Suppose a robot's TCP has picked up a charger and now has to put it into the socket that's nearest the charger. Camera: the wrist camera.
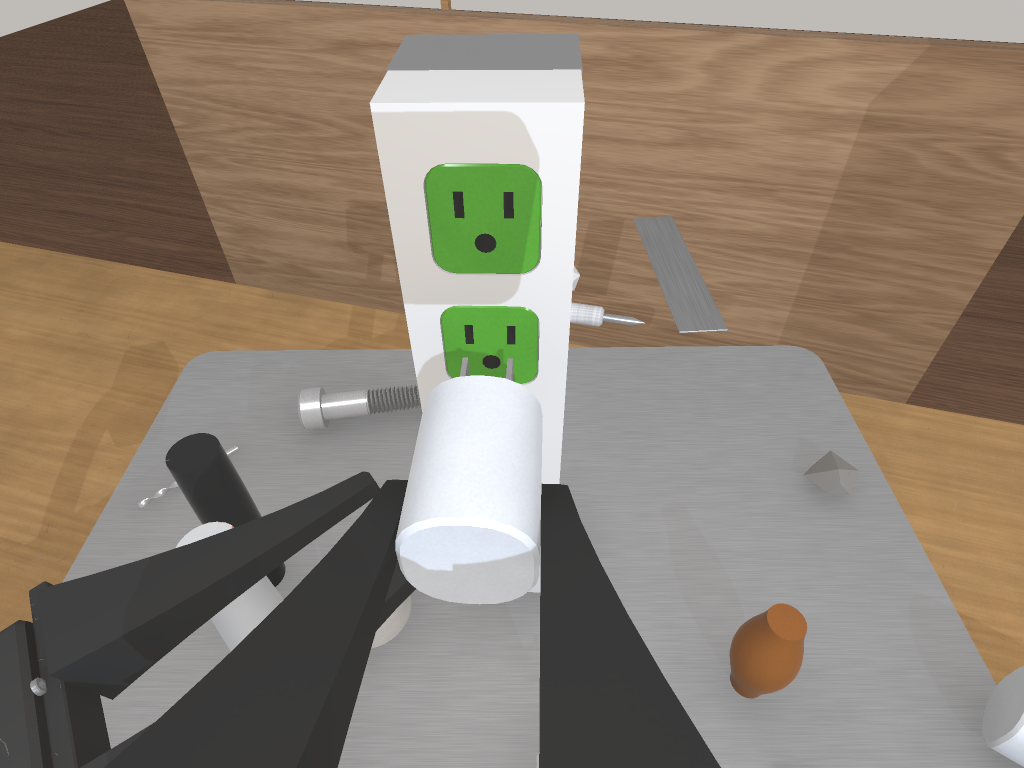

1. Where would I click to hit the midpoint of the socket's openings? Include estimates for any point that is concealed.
(490, 347)
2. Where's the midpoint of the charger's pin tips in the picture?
(489, 378)
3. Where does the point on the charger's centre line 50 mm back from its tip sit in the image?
(472, 525)
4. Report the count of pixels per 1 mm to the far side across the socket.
2.5
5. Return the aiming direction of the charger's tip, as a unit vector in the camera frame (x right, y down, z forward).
[0.05, -0.70, 0.71]
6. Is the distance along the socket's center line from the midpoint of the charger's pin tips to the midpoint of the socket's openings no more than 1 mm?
no
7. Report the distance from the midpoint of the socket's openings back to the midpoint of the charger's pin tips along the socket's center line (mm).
13.3 mm
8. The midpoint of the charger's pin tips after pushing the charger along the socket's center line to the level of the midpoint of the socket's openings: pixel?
(492, 348)
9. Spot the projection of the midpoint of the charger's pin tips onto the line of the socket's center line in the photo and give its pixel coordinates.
(487, 377)
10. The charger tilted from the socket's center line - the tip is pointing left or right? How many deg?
0 degrees
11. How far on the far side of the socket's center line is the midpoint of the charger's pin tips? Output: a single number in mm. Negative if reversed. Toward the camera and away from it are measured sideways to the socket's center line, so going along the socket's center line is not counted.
0.3
